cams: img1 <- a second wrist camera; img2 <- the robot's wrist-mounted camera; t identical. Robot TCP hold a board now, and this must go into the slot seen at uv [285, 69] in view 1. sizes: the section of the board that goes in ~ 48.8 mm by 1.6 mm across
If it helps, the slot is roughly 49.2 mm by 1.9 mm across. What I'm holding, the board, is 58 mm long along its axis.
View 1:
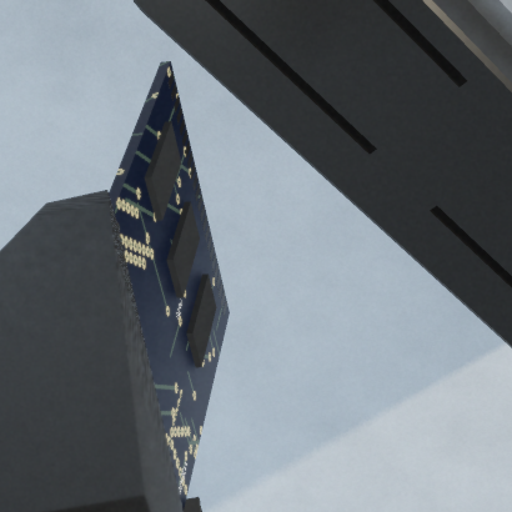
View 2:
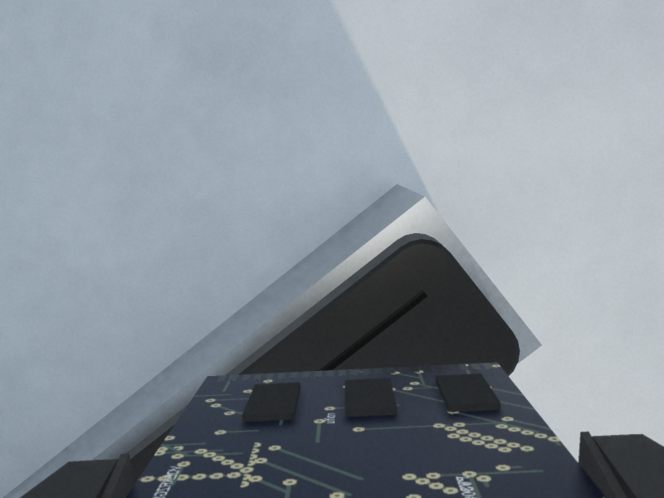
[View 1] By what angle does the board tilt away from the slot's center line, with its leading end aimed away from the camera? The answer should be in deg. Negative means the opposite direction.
0
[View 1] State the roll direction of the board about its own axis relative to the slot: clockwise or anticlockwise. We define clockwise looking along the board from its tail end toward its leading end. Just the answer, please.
clockwise
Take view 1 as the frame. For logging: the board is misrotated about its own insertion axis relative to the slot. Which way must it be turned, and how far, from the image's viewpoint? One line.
counterclockwise 36 degrees
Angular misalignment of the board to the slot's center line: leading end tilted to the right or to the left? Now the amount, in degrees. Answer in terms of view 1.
right, 1°
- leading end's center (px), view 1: [198, 197]
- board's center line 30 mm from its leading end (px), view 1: [162, 316]
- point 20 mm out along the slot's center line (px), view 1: [274, 125]
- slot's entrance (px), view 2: [340, 358]
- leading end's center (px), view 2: [351, 373]
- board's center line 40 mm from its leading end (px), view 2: [355, 467]
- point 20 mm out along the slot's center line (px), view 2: [339, 384]
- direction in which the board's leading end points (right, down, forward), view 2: [0.02, -0.10, 0.99]
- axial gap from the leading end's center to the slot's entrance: 44.7 mm
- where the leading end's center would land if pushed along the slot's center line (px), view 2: [351, 318]
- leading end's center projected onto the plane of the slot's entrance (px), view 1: [235, 61]
